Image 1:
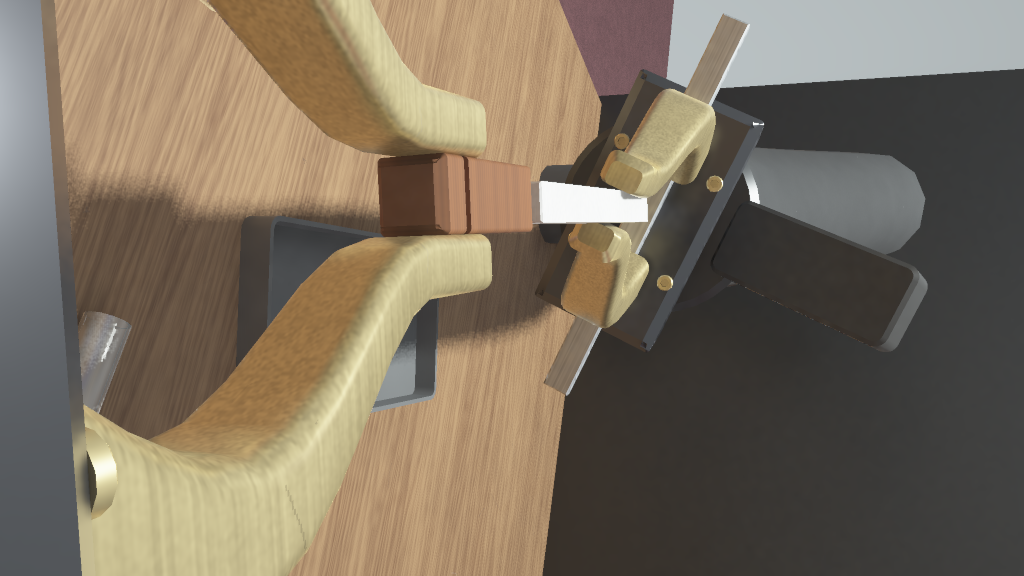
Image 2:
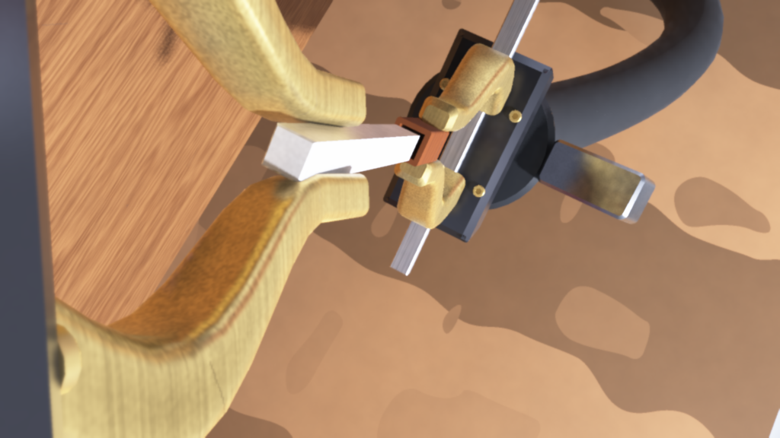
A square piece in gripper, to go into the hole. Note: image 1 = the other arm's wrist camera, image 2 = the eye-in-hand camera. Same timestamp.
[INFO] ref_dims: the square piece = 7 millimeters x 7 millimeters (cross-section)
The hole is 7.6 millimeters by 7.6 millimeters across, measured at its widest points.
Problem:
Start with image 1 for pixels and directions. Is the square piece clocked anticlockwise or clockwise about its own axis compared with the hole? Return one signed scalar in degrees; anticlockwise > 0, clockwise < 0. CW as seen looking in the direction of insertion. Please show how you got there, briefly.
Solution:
Across its tip, its midline runs from (521, 182) to (523, 223)
Matched to the hole, that would run from (521, 182) to (523, 223)
So it's rolled about 0°
Answer: 0

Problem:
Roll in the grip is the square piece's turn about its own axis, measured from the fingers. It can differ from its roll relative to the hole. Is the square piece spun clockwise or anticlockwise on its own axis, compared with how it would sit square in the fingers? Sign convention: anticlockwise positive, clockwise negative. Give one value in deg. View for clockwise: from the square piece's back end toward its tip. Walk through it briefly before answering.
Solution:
Across its tip, its midline runs from (521, 182) to (523, 223)
Square in the fingers, that would run from (530, 183) to (514, 221)
So it's rolled about 28° clockwise
Answer: -28

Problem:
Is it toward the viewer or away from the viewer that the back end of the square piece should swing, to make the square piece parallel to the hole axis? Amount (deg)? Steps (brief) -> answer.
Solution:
Tip at (522, 202)
50 mm back along its center line: (607, 207)
If it were straight, that would be at (607, 207)
The difference has a component of 0.5 px toward the viewer
At about 4.25 px/mm, that's 0.5 / 4.25 = 0.1 mm
Its back end leans asin(0.1 / 50) = 0° that way
Answer: 0 degrees

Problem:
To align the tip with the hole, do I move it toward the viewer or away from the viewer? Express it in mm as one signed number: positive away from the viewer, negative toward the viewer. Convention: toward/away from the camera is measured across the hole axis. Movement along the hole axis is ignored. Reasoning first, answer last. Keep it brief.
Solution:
Image 1: tip at (522, 202), hole at (501, 200)
Image 2: tip at (402, 142), hole at (407, 141)
Let g be the gap along the axis, d the offset away from image 1's camera, and s the offset downward in image 1
s ≈ 0.2 mm
In image 1 it looks 3.6 mm out along the axis: 0.41 g - 0.91 d = 3.6
In image 2 it looks 1.2 mm out along the axis: 0.23 g + 0.88 d - 0.4 s = 1.2
Solving: g = 7.6 mm, d = -0.5 mm
Answer: 0.5
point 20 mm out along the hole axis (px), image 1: (545, 202)
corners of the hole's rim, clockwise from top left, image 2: (400, 123), (425, 134), (413, 160), (389, 148)
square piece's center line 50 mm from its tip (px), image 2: (337, 148)
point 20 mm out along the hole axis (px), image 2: (387, 143)
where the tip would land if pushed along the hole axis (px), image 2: (409, 141)
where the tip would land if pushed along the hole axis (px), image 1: (504, 201)
